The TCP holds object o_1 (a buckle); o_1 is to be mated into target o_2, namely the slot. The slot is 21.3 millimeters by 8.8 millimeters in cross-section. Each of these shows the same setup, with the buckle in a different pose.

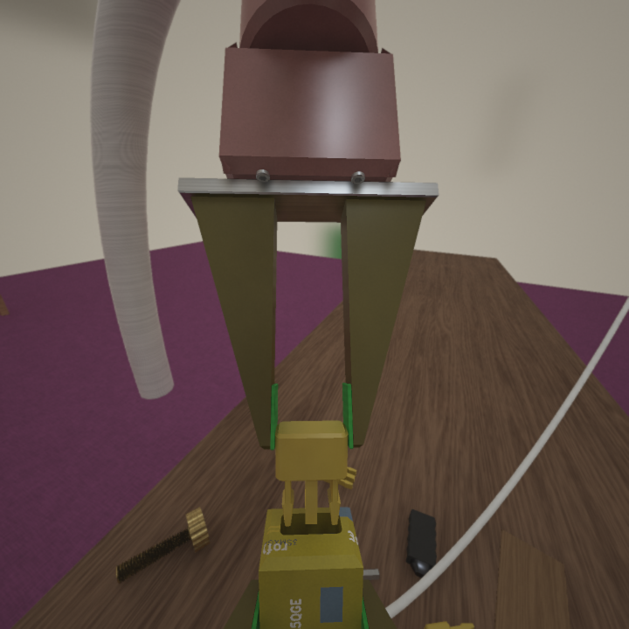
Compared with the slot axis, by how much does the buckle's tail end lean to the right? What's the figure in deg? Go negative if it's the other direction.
0.0
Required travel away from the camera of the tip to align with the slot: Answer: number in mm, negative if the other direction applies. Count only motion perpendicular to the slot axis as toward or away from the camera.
0.0
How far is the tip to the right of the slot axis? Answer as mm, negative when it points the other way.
0.0
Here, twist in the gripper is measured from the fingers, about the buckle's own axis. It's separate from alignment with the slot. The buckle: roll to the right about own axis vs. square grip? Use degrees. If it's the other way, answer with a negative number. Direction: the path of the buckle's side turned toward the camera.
0.0
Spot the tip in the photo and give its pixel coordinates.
(310, 516)
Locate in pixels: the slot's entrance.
(310, 523)
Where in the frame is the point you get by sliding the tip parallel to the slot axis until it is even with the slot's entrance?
(310, 523)

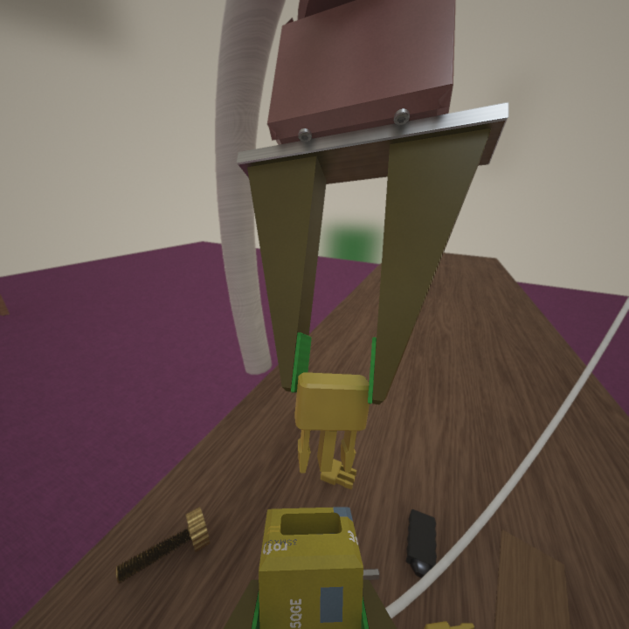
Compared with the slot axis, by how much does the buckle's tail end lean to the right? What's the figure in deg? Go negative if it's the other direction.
5.6
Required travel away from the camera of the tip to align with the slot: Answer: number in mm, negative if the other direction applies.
-4.1
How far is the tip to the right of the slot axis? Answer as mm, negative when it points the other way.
4.5
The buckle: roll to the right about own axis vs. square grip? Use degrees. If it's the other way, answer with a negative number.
26.4
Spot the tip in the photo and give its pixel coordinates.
(323, 464)
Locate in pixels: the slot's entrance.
(310, 523)
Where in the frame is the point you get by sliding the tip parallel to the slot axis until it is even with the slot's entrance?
(323, 514)

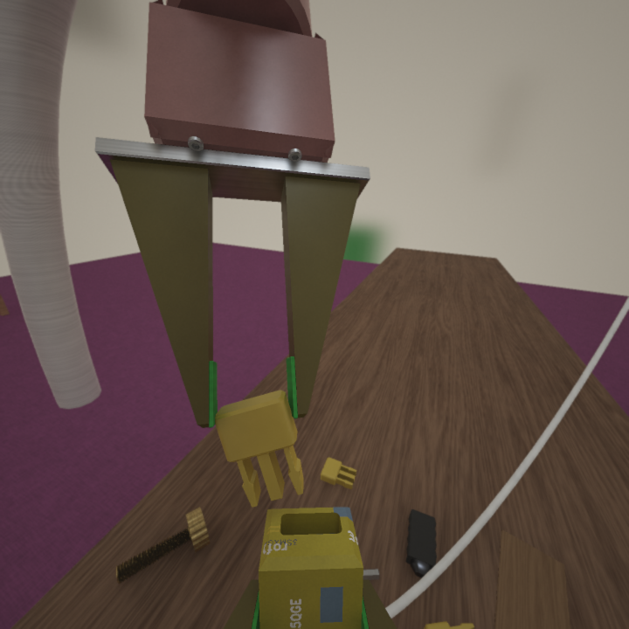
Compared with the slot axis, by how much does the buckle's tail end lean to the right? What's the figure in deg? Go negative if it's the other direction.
-16.3
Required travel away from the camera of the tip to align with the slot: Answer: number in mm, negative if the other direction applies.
0.2
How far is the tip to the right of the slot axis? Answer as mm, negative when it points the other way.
-11.2
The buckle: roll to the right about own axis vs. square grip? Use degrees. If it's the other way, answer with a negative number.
-14.0
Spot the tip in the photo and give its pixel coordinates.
(278, 492)
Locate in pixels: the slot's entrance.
(310, 523)
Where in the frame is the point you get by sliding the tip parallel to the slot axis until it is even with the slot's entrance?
(278, 525)

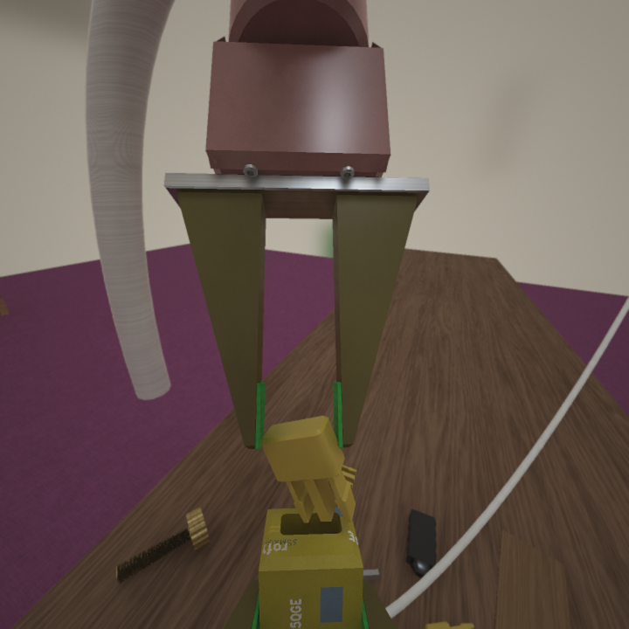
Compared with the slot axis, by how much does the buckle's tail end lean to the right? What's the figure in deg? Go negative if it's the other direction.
-22.0
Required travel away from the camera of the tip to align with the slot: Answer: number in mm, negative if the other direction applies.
1.7
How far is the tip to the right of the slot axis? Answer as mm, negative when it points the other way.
6.5
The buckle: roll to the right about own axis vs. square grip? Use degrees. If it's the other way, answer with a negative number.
-23.6
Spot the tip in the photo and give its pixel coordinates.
(329, 513)
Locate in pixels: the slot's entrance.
(310, 523)
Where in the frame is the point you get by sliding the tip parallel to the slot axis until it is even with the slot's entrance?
(329, 528)

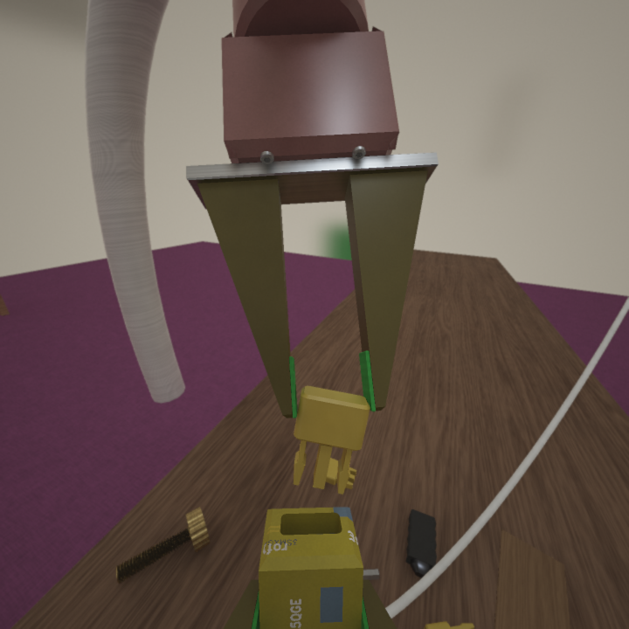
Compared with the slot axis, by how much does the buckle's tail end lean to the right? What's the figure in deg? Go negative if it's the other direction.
9.7
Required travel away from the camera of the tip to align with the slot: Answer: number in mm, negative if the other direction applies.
-4.4
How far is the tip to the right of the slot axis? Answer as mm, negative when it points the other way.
2.6
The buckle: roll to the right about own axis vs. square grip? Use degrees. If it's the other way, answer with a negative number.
-5.3
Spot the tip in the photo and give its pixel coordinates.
(318, 482)
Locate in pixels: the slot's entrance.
(310, 523)
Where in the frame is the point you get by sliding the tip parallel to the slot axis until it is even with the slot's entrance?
(318, 513)

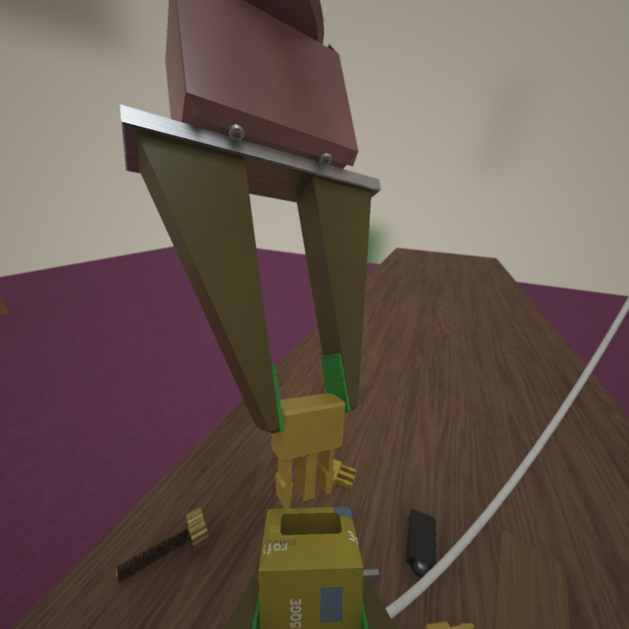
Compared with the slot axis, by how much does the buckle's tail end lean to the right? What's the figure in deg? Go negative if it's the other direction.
3.3
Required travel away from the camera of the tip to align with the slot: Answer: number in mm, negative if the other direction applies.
0.0
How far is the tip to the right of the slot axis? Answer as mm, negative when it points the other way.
-2.4
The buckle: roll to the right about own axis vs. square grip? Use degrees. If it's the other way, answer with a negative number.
-3.9
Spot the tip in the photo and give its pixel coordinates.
(304, 493)
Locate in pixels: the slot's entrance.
(310, 523)
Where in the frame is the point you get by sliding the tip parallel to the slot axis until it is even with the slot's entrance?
(304, 523)

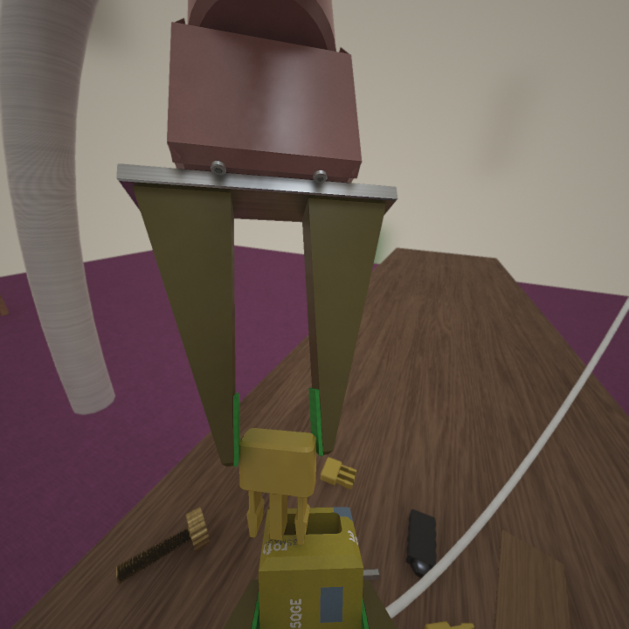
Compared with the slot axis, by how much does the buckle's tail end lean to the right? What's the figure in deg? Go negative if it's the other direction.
0.0
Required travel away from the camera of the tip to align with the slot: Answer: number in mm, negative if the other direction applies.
4.5
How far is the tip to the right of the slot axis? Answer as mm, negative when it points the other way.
-10.9
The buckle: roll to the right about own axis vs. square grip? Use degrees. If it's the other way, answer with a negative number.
-20.6
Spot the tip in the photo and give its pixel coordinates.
(279, 531)
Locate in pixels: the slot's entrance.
(310, 523)
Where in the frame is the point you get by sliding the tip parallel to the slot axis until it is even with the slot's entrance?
(279, 536)

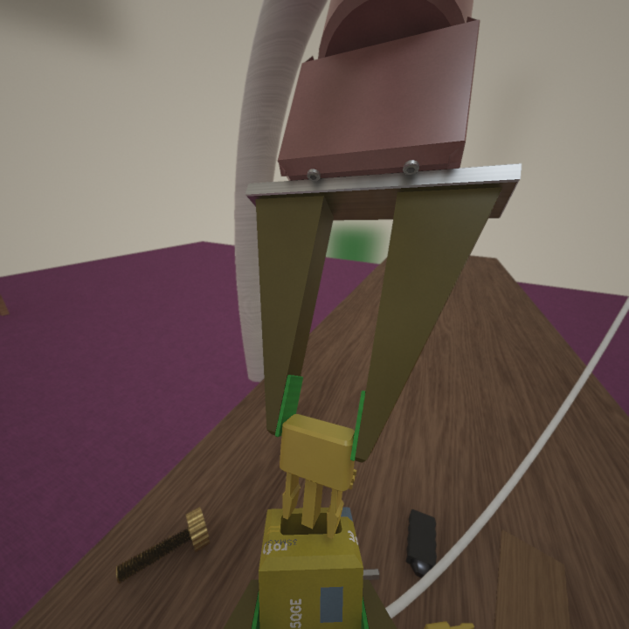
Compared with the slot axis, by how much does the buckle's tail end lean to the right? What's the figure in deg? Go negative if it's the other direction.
4.6
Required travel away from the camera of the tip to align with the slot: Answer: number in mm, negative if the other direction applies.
3.3
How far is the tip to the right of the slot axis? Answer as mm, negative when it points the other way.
0.0
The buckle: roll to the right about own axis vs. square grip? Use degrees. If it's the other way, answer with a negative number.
0.0
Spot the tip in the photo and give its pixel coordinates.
(310, 519)
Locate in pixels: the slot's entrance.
(310, 523)
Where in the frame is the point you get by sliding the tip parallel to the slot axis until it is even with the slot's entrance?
(310, 531)
